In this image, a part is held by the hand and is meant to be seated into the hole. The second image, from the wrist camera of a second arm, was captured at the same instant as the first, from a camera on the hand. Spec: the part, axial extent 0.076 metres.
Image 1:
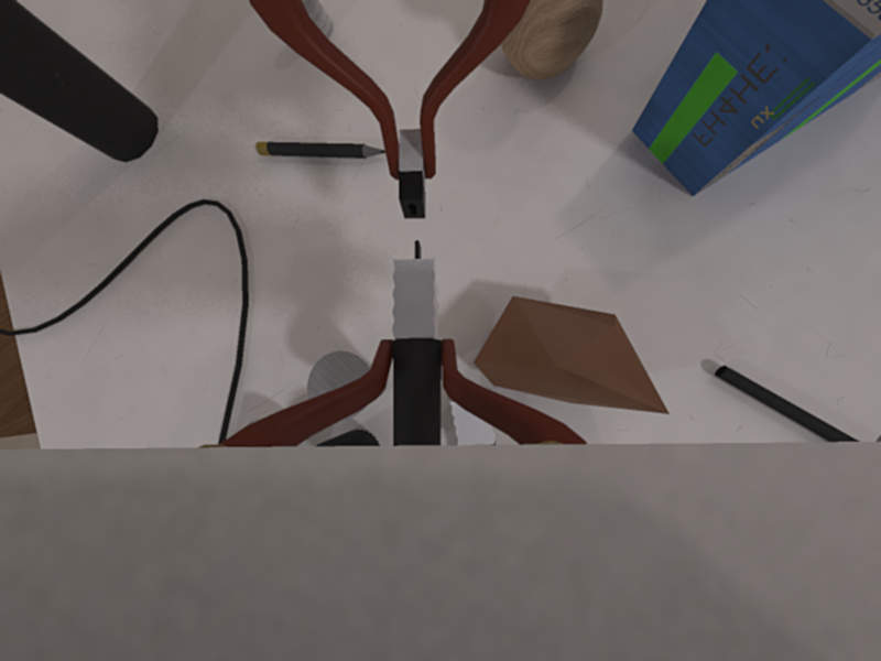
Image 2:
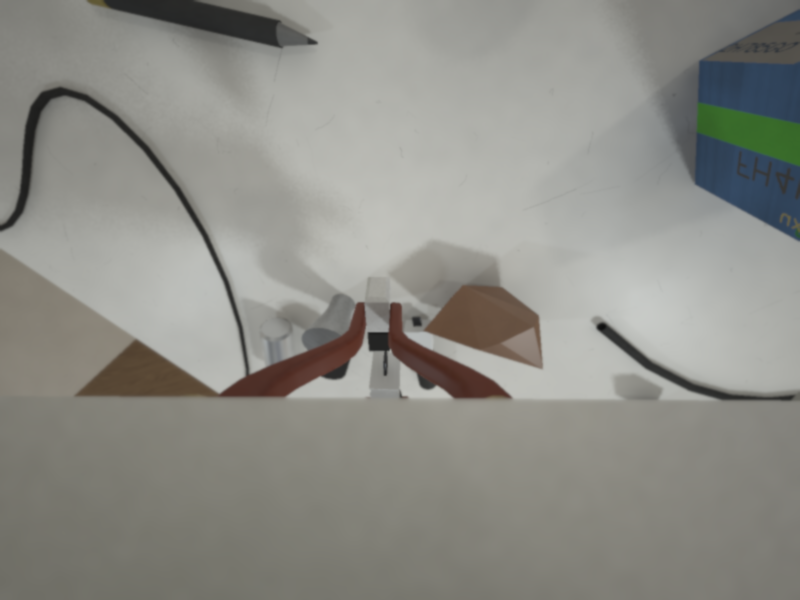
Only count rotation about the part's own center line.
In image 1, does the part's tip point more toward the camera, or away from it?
Away
